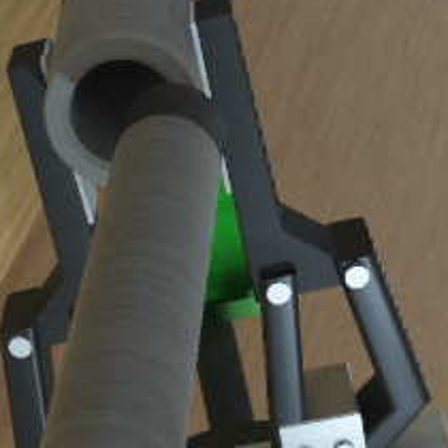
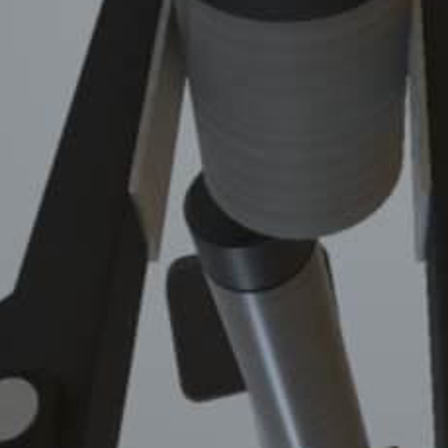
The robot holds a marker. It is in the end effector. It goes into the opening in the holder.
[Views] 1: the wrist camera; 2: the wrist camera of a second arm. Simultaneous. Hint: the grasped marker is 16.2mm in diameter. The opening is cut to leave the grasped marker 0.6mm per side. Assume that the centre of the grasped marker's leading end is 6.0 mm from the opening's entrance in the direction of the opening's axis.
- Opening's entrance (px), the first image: (123, 116)
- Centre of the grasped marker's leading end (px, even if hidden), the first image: (174, 128)
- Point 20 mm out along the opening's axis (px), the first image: (120, 173)
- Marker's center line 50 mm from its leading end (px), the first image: (136, 330)
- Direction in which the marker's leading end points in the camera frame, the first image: [0.11, -0.73, 0.67]
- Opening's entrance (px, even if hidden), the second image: (303, 154)
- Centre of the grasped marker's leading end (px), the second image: (242, 191)
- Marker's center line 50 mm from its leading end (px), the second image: (304, 390)
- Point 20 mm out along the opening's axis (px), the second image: (308, 242)
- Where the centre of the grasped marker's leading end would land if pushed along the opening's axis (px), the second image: (239, 162)
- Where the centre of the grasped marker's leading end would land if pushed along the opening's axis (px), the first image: (173, 112)
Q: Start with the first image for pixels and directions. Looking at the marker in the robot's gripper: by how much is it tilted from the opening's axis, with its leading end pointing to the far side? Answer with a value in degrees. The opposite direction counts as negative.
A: -5
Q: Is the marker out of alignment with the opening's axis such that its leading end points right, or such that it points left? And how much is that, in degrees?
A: Right, 6°
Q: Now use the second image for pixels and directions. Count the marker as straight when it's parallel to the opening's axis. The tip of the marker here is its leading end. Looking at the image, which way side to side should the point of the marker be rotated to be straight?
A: Right
